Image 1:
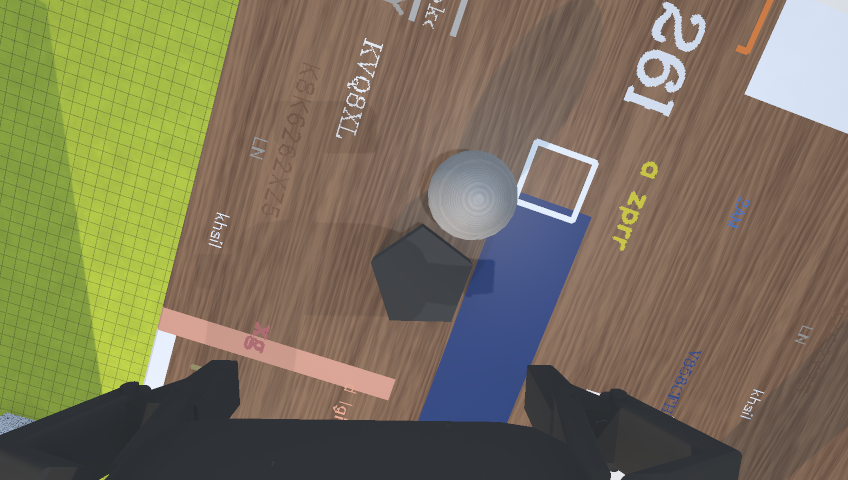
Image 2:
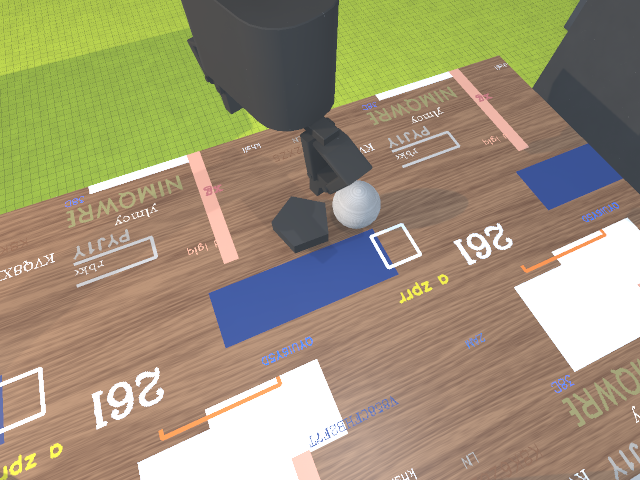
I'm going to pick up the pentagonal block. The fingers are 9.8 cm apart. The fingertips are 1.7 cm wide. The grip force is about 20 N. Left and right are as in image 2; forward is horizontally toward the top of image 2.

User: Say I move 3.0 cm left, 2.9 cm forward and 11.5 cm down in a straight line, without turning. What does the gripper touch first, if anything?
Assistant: The pentagonal block
